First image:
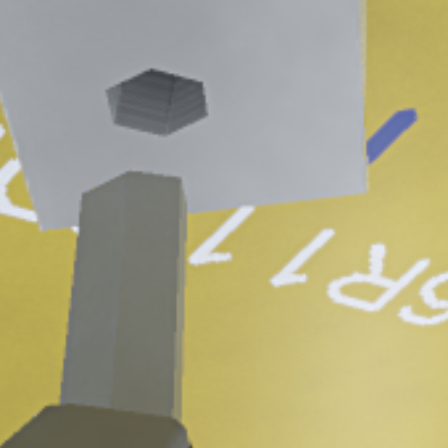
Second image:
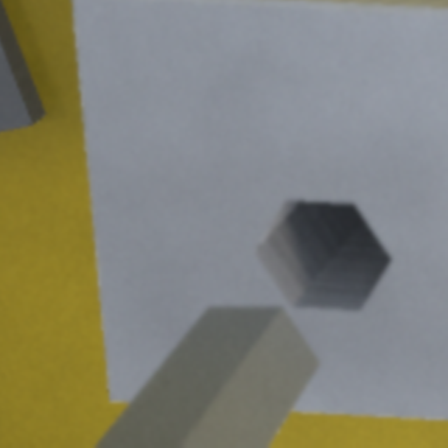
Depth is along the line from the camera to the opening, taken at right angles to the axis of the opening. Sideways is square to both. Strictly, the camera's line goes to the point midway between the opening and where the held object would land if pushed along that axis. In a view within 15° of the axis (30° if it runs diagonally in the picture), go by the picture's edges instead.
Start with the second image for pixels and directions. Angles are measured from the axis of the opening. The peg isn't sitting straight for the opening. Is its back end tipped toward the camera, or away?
Toward

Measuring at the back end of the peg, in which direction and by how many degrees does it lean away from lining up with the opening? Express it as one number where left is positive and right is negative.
-2°

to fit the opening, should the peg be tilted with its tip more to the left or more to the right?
right

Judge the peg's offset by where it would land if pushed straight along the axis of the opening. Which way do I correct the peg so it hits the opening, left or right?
left
